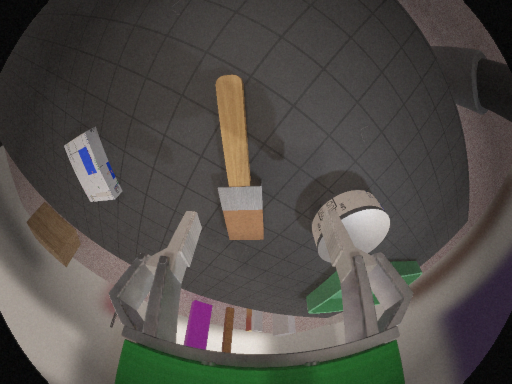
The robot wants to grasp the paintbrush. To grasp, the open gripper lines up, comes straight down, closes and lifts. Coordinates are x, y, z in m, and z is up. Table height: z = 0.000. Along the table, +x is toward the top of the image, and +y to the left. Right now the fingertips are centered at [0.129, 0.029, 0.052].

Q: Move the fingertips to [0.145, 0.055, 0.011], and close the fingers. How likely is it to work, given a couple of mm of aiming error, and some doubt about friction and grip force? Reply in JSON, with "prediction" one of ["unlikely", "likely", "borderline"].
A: {"prediction": "borderline"}
